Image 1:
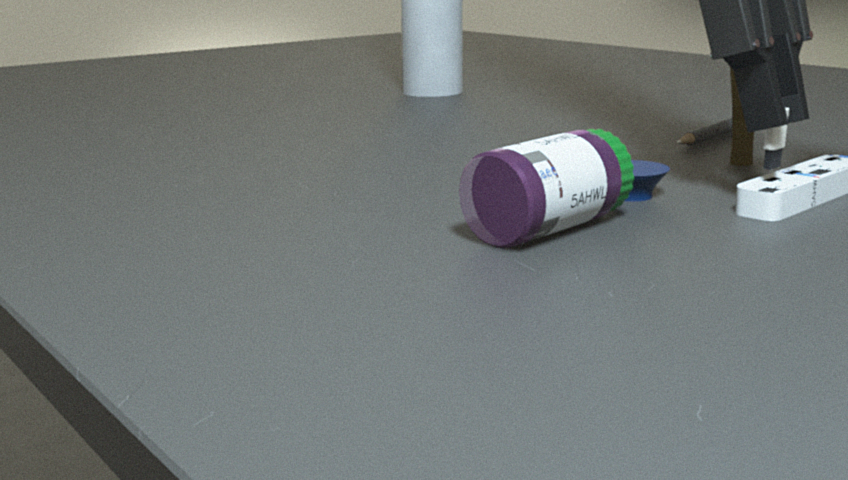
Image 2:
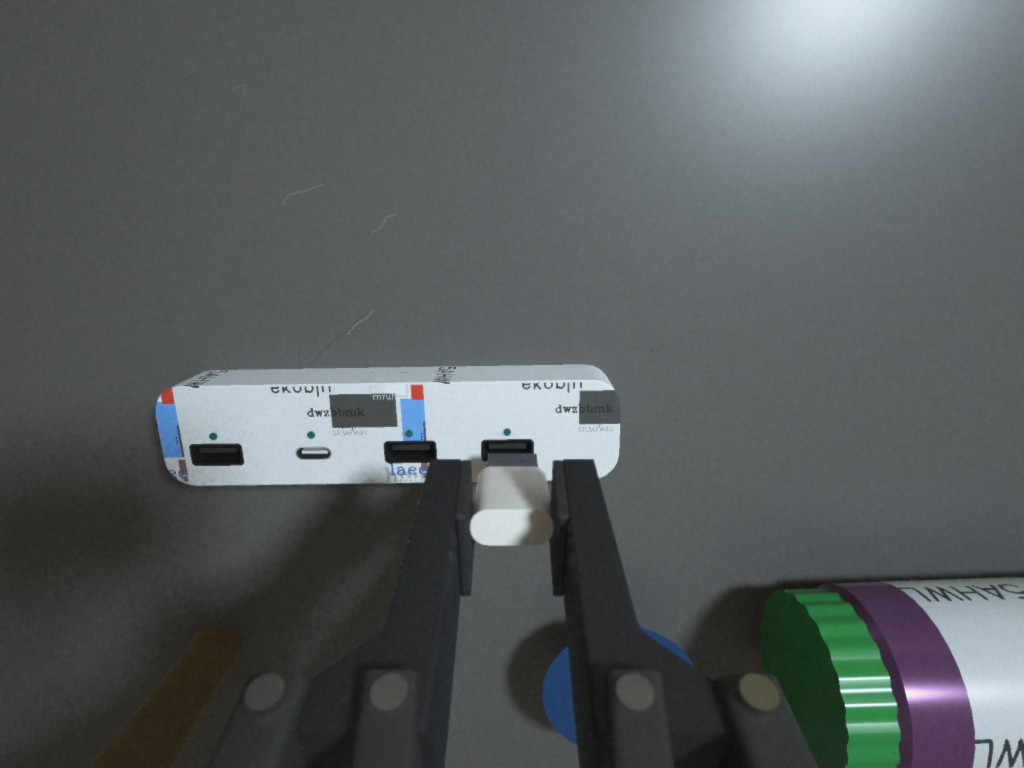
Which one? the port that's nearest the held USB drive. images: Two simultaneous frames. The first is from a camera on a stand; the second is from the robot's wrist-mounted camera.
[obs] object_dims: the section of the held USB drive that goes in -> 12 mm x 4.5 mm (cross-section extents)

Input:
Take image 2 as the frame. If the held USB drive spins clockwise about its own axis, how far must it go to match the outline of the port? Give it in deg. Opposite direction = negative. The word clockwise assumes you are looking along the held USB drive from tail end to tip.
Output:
-1

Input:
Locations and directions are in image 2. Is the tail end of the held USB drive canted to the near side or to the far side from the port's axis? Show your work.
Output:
If it were straight, the held USB drive would be seen about 23° from end-on
It's seen about 21° from end-on
Its tail end leans 23 - 21 = 2° to the near side, so its tip points to the far side
Answer: Near side
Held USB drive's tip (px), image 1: (771, 167)
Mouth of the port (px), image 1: (771, 179)
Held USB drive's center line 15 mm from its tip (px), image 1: (774, 142)
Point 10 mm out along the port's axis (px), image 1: (773, 162)
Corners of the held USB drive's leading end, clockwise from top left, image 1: (763, 168), (773, 165), (780, 166), (770, 170)
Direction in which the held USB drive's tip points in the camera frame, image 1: [-0.01, 0.95, 0.31]
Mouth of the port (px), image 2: (507, 450)
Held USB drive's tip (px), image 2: (512, 461)
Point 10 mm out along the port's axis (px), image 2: (507, 466)
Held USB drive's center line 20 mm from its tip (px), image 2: (512, 495)
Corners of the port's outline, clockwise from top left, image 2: (483, 442), (531, 441), (531, 458), (484, 459)
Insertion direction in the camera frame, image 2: [0.00, -0.27, 0.96]
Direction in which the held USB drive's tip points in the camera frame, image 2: [0.00, -0.23, 0.97]
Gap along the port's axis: 7.3 mm
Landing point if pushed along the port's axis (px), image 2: (512, 450)
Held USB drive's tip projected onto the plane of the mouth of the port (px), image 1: (770, 179)

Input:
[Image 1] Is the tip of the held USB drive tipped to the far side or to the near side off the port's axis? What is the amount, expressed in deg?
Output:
1 deg to the far side

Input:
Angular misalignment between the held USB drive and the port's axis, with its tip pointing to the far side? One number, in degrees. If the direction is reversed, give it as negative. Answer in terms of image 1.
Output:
+1
